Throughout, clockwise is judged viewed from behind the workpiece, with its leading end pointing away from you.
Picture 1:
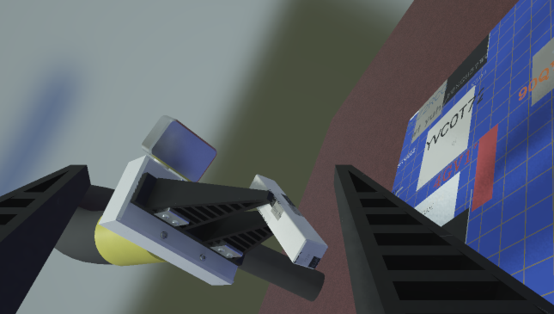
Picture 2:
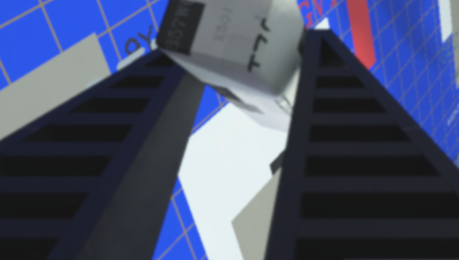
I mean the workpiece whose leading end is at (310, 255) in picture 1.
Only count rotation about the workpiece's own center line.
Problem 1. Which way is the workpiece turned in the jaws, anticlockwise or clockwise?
clockwise

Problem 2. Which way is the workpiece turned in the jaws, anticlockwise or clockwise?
clockwise
